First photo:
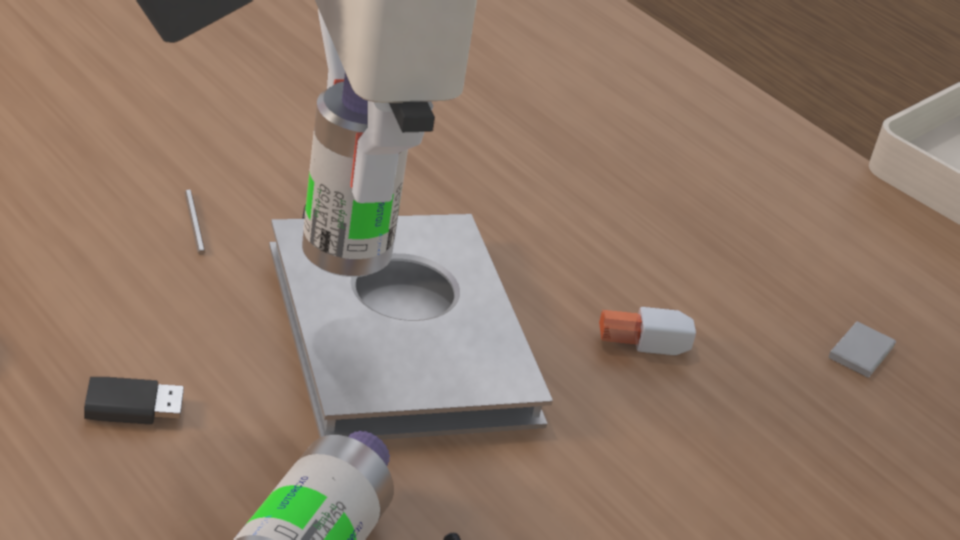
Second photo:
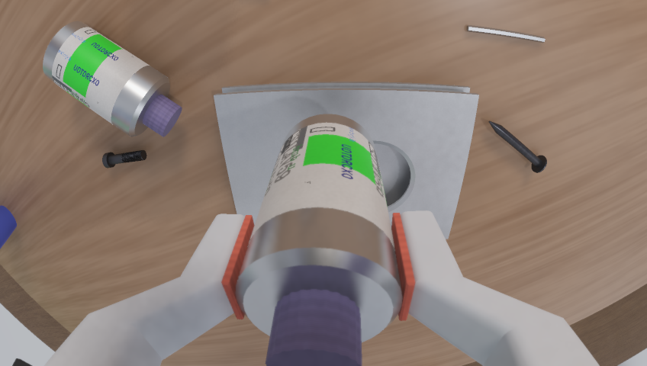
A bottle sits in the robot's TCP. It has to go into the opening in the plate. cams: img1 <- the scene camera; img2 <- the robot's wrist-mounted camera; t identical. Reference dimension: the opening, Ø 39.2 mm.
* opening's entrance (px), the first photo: (405, 286)
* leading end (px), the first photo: (346, 252)
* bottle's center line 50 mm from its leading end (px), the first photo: (361, 136)
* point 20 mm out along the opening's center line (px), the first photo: (412, 244)
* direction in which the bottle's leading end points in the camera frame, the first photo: [-0.15, 0.80, 0.59]
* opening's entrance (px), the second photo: (371, 181)
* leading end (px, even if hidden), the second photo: (328, 156)
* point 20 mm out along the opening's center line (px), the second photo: (375, 206)
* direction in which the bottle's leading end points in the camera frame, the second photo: [0.05, -0.54, 0.84]
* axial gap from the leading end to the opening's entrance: 31.7 mm
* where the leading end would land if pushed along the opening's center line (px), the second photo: (330, 122)
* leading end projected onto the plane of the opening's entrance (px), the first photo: (338, 320)
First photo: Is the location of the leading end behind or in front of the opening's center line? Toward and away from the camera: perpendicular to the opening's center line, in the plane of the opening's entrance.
in front
